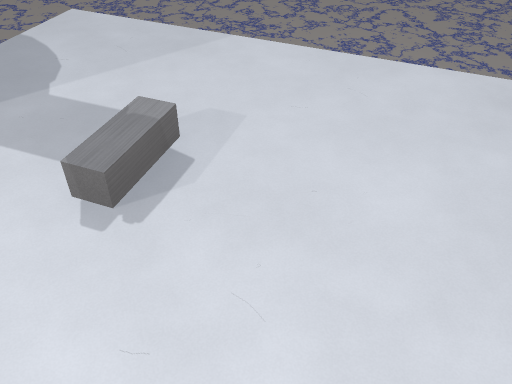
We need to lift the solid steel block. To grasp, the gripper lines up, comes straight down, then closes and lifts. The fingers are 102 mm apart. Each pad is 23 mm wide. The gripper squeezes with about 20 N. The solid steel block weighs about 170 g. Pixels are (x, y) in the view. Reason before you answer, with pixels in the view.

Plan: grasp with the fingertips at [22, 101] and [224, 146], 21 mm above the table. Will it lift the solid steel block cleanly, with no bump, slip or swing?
Way in: clear.
Between the pads: nothing. They close 3 mm short of it.
Answer: No
